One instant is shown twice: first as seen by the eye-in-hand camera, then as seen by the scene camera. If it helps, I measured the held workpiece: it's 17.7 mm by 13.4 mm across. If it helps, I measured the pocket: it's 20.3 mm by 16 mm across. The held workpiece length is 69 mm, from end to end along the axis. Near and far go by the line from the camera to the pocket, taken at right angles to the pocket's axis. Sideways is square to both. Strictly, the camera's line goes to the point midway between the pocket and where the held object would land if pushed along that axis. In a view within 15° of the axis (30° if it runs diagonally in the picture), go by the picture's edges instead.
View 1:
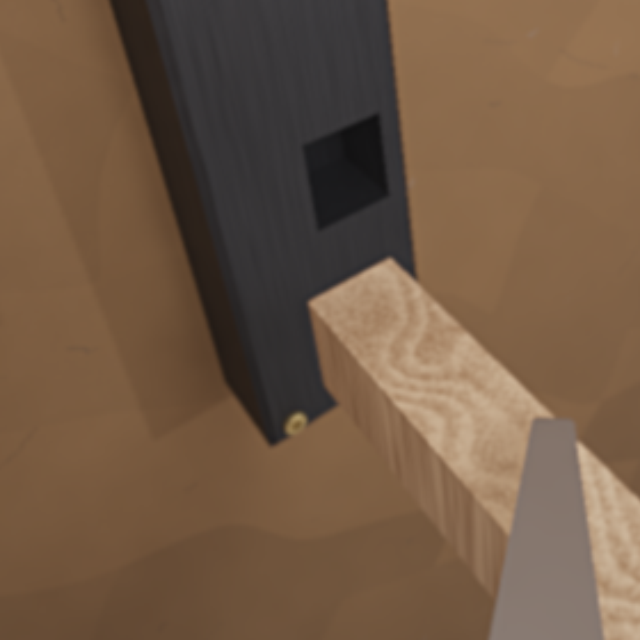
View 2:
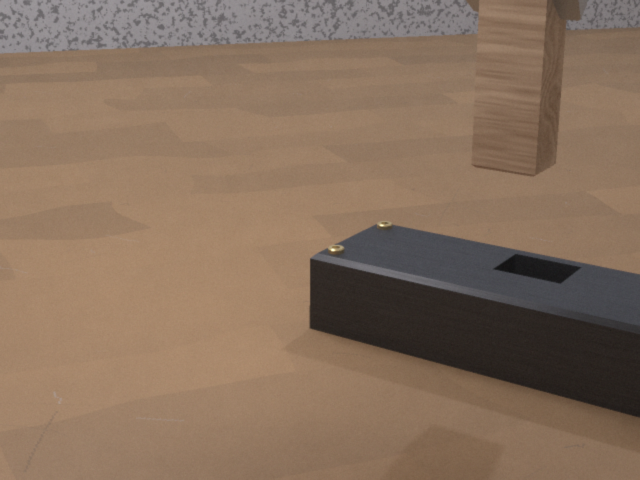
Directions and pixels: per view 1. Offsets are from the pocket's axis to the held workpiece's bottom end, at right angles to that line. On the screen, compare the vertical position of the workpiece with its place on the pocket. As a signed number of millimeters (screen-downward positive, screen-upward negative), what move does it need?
-16.2 mm
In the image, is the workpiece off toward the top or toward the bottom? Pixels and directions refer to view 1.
Bottom
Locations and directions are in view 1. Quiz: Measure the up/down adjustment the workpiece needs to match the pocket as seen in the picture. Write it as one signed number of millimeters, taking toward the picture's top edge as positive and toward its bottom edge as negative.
+16.2 mm
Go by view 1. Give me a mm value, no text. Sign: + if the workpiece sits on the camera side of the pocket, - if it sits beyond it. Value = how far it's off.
9.3
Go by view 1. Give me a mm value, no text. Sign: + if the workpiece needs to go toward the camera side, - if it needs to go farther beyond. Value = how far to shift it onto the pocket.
-9.3
